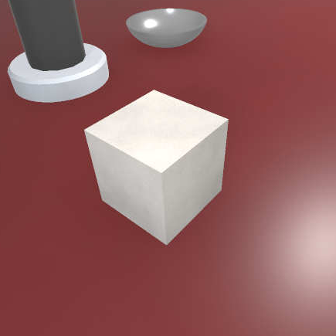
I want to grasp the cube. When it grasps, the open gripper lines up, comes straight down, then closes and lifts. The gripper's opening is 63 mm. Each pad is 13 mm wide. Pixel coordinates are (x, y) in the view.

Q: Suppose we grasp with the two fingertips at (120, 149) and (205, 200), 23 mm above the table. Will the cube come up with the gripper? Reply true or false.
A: true
